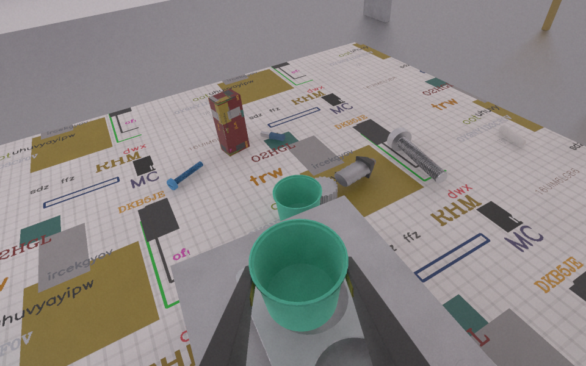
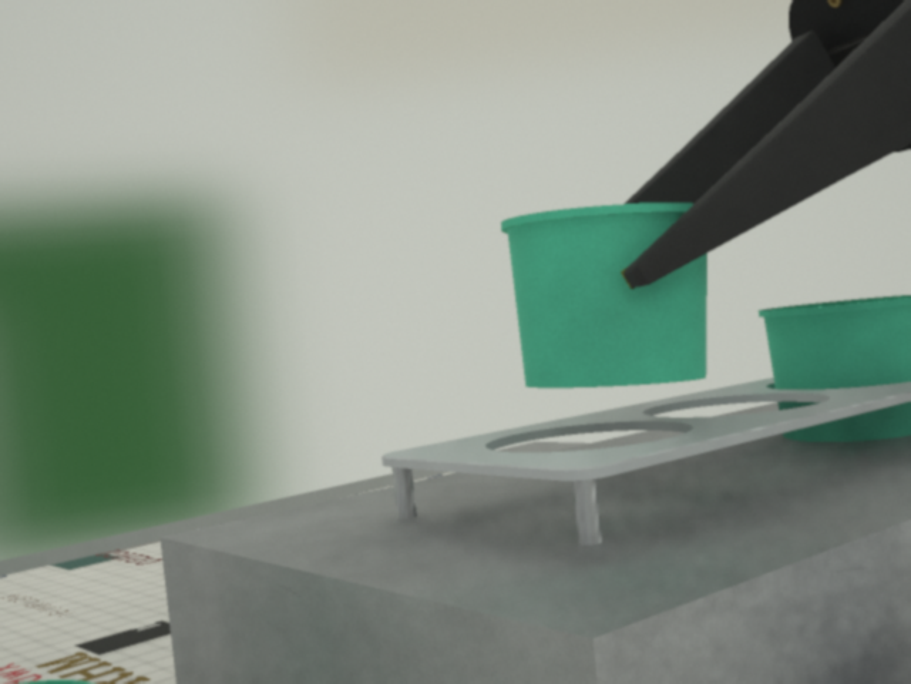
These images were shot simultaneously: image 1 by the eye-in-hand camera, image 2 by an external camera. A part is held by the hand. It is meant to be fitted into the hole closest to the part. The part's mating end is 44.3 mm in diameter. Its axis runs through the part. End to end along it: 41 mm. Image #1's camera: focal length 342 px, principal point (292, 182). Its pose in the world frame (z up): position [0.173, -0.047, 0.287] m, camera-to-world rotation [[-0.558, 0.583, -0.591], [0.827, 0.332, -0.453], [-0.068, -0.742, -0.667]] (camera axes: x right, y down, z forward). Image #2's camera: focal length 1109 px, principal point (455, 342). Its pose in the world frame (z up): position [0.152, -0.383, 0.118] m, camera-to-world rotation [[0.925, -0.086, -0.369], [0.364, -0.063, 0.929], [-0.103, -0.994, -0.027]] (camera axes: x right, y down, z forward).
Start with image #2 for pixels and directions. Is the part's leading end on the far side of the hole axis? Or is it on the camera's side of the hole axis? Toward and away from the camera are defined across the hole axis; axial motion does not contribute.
Camera's side
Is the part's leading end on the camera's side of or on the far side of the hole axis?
Camera's side
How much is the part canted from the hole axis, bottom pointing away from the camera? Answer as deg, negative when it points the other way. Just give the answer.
-1.5
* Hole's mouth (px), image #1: (308, 295)
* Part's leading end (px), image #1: (301, 294)
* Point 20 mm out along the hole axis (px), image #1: (306, 277)
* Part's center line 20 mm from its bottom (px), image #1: (299, 277)
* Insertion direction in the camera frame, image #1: [0.07, 0.74, 0.67]
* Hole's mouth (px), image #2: (587, 435)
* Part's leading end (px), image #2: (614, 381)
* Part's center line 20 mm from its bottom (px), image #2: (610, 300)
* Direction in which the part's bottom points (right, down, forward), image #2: [0.06, 1.00, 0.01]
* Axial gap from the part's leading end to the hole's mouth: 1.30 cm
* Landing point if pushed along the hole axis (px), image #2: (620, 433)
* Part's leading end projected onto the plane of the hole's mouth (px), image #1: (302, 305)
